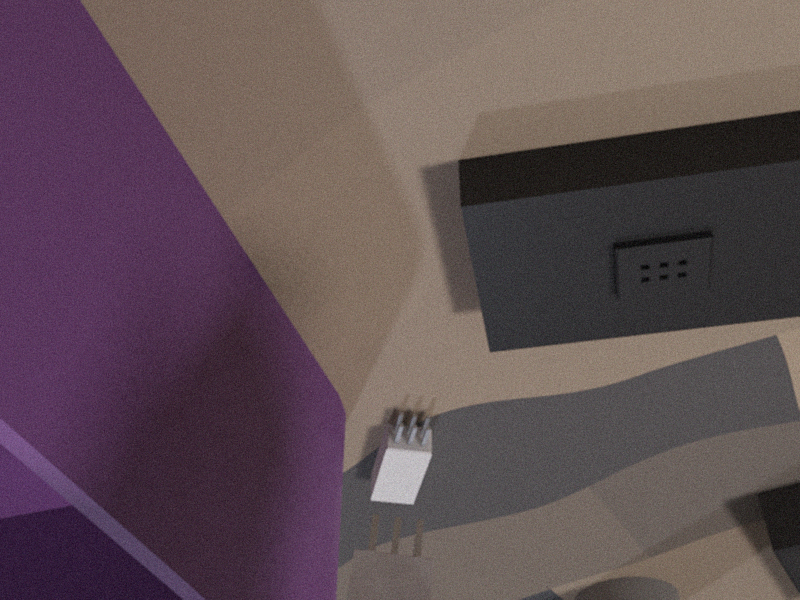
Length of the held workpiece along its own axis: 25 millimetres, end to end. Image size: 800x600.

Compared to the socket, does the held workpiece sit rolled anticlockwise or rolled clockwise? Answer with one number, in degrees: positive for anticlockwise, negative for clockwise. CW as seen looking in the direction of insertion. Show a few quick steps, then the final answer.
Across its tip, its midline runs from [372, 522] to [422, 529]
Matched to the socket, that would run from [372, 526] to [422, 524]
So it's rolled about 15° clockwise
Final answer: -15
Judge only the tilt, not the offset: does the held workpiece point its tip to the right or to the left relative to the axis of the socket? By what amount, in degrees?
3° right
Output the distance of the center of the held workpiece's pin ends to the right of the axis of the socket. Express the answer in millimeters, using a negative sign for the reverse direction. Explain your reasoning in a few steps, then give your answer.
Tip at [397, 525], socket at [663, 271]
Gap along the axis ≈ 38.5 mm
Pushed straight in, it lands at [399, 280]
Its miss has a component of 263.4 px to the left
Scale that way ≈ 7.18 px/mm
Offset = 263.4 / 7.18 = 36.7 mm
Final answer: -36.7
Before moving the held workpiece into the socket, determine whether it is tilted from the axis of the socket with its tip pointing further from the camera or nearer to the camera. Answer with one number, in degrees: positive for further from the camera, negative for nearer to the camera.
9
